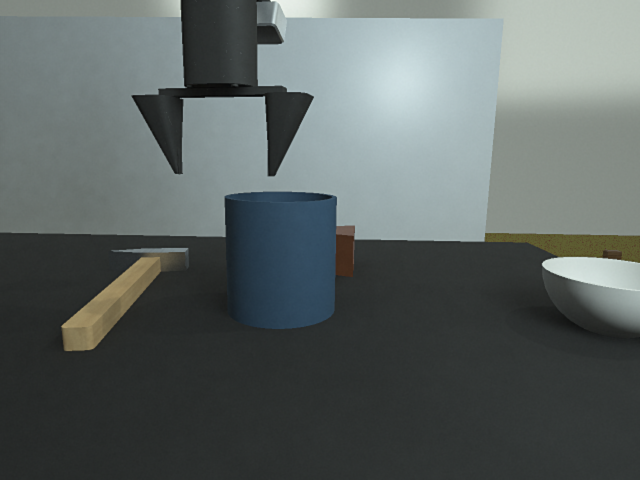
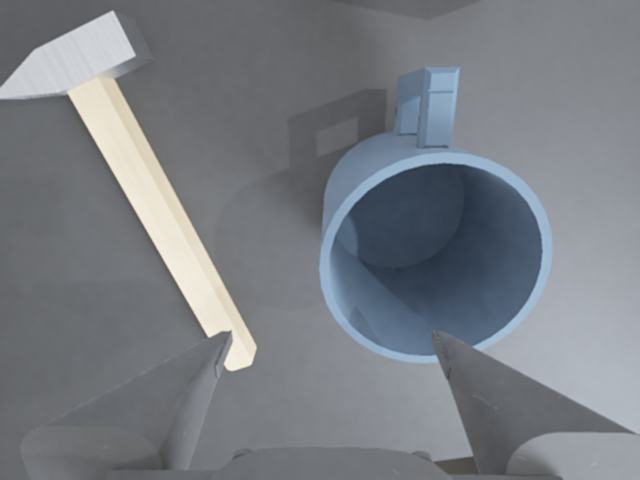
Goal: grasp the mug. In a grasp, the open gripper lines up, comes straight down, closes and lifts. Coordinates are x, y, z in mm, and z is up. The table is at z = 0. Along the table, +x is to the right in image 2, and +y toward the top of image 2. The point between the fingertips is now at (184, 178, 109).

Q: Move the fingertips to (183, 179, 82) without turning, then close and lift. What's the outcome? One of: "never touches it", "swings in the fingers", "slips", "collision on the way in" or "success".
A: success

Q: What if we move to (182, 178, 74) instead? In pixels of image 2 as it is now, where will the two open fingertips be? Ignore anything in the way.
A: (247, 289) and (407, 290)

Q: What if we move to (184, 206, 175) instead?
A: (128, 418) and (545, 423)

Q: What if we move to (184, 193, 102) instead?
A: (233, 290) and (431, 290)

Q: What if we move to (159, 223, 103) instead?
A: (153, 210) and (366, 208)

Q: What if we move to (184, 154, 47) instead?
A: (264, 304) and (397, 304)

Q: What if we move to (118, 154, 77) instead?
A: (113, 336) and (265, 336)

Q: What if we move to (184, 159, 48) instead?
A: (263, 297) and (399, 298)
